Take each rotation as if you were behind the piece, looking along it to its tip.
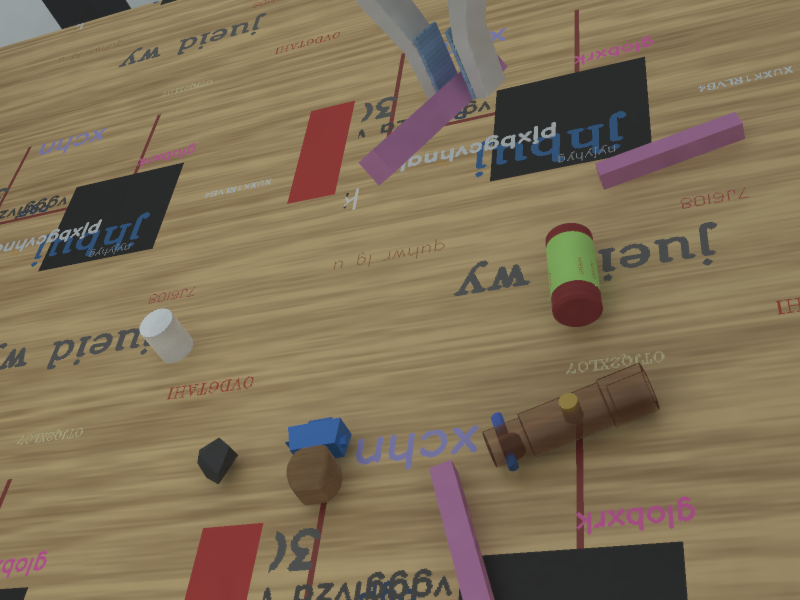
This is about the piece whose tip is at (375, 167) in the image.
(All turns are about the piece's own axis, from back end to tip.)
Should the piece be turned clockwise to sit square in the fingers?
no
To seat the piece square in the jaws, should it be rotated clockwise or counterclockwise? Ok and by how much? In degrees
24° counterclockwise
